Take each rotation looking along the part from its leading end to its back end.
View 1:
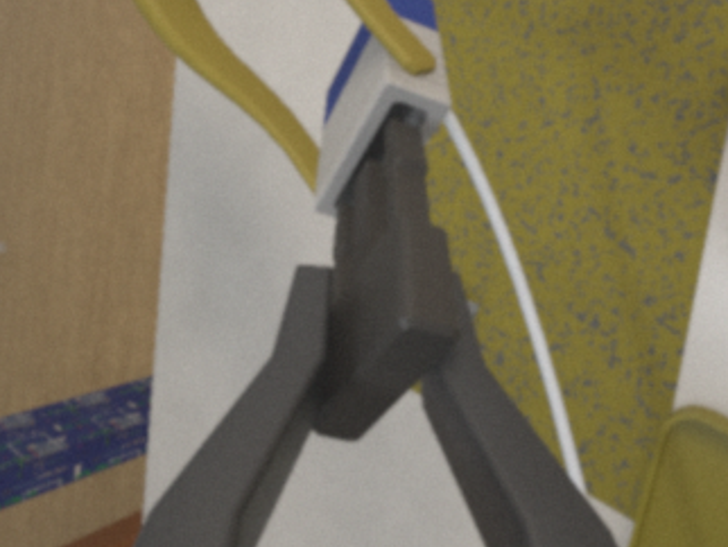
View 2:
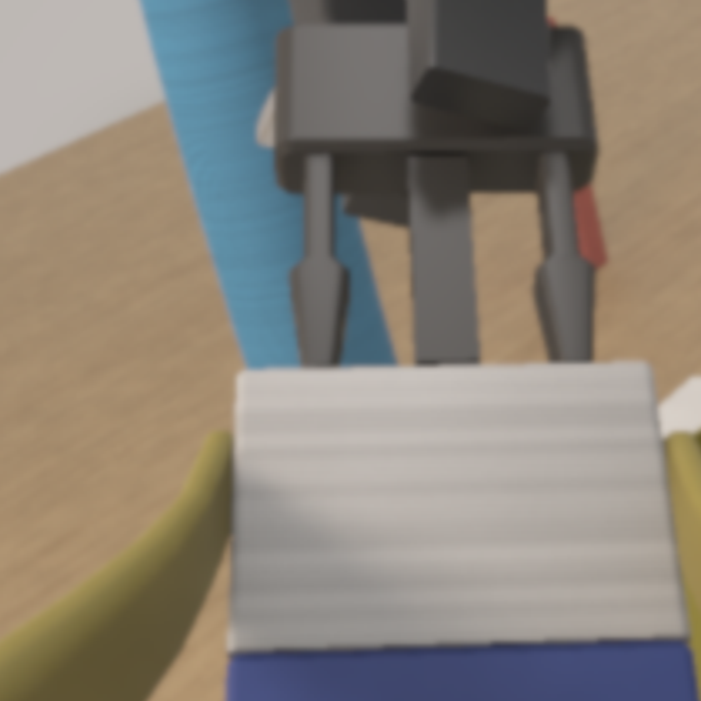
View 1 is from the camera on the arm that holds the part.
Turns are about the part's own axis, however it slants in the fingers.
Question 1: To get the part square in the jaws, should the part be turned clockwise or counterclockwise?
clockwise
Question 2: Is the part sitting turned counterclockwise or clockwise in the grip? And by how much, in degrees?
counterclockwise, 21°
